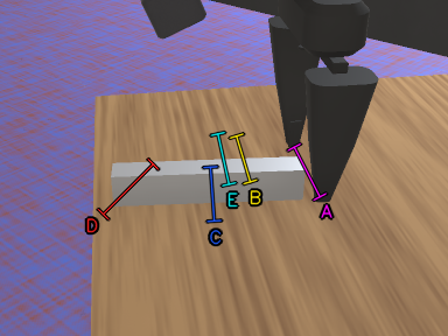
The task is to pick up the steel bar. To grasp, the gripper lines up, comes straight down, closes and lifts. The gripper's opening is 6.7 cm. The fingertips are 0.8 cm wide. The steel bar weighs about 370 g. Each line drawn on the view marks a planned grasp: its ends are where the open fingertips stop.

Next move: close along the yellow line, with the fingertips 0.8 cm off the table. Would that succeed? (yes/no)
no
